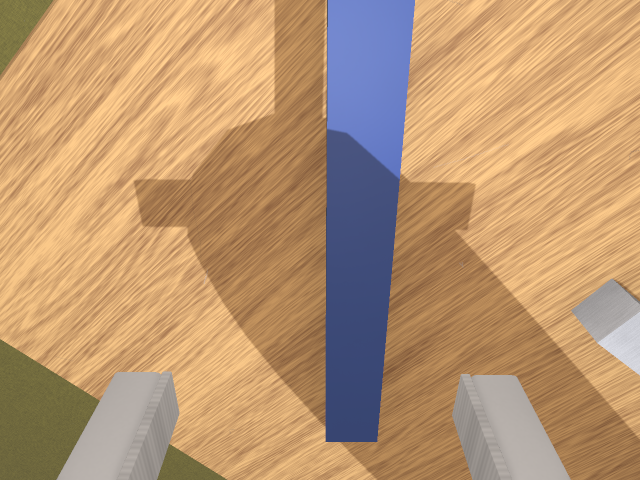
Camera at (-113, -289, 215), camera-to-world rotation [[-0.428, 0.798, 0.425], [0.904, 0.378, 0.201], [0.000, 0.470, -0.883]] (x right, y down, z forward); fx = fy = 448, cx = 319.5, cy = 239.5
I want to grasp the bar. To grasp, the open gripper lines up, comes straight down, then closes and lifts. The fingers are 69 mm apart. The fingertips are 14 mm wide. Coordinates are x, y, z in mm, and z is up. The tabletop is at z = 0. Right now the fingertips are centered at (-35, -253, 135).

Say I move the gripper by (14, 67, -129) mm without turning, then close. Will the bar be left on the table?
Yes.

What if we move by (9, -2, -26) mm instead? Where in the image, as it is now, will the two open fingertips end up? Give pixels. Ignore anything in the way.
(184, 344) and (410, 346)

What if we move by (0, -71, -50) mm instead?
(2, 199) and (223, 201)

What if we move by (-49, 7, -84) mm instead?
(298, 134) and (484, 136)
